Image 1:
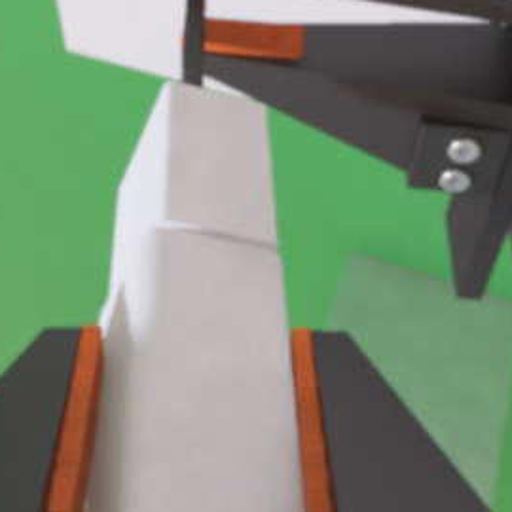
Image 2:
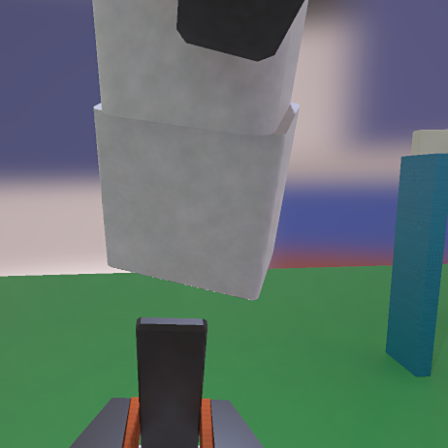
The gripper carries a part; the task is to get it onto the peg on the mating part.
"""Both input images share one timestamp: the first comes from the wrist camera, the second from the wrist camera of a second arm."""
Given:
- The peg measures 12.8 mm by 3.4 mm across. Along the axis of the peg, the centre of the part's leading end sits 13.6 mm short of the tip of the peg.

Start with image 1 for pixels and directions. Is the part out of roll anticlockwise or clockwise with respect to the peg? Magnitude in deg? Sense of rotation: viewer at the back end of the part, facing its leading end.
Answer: 19° clockwise

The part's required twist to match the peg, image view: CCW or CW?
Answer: CCW

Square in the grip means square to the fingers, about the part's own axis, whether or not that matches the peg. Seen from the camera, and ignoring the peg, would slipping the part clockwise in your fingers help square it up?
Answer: No

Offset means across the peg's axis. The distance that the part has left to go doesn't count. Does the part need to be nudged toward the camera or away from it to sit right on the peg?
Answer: Away from it

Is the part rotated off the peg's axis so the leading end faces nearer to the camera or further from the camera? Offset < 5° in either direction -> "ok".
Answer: ok

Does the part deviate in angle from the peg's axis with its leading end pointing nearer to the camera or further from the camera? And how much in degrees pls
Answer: 0°

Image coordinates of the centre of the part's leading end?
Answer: (189,150)

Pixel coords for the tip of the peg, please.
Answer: (191,102)

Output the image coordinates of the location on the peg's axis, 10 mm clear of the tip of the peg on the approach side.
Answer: (189,148)

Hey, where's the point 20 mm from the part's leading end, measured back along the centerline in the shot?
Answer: (188,265)

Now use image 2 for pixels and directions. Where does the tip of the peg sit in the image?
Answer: (171,321)

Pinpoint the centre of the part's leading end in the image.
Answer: (192,258)

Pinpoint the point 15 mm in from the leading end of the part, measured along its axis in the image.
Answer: (197,171)

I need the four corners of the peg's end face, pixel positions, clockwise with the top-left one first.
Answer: (140,316), (203,318), (203,325), (139,323)

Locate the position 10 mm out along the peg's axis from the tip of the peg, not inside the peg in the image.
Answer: (172,275)

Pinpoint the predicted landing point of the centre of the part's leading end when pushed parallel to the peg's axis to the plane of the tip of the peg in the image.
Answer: (189,322)

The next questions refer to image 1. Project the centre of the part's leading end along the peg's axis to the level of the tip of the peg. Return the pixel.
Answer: (192,87)

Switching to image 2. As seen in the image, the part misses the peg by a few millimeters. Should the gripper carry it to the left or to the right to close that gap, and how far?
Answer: To the left, 3 mm

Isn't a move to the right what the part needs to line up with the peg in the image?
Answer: No

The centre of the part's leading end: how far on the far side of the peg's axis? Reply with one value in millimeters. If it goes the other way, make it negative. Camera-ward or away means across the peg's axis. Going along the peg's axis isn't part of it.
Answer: 0
